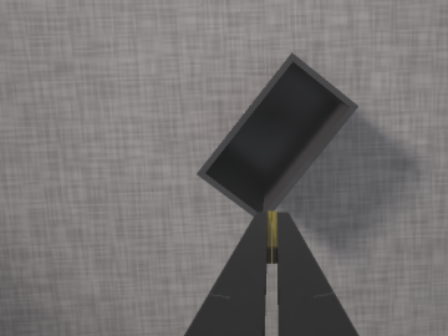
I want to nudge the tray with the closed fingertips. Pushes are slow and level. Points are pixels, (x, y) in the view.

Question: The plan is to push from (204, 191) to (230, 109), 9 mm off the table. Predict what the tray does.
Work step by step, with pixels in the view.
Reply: In the view, it goes mostly up.
The center of mass is at (276, 132).
The push's line passes left of the center of mass.
Pushing up, left of the center of mass, turns it clockwise.
Answer: It slides, and turns clockwise by about 35° (seen from above).
